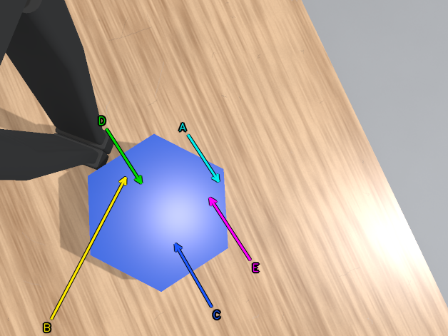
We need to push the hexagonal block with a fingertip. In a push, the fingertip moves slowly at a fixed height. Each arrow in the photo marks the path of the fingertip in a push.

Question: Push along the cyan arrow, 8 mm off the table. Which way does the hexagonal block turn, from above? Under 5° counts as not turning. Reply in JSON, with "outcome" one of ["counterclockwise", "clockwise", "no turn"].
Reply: {"outcome": "clockwise"}
